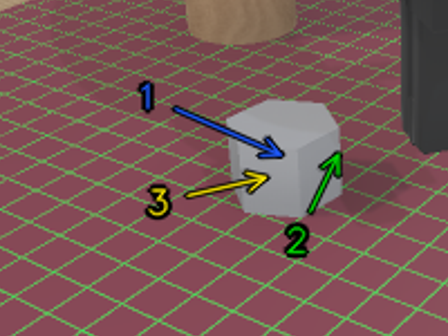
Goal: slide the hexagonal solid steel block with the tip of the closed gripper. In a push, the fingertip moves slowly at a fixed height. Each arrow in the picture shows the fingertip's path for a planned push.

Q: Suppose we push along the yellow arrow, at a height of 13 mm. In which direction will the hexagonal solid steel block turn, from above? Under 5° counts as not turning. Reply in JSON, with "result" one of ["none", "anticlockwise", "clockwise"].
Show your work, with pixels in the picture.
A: The push goes from (187, 195) to (265, 177).
In the picture, it goes mostly right.
The center of mass is at (284, 156).
The push's line passes below the center of mass.
Pushing right, below the center of mass, turns it counterclockwise.
Answer: {"result": "anticlockwise"}
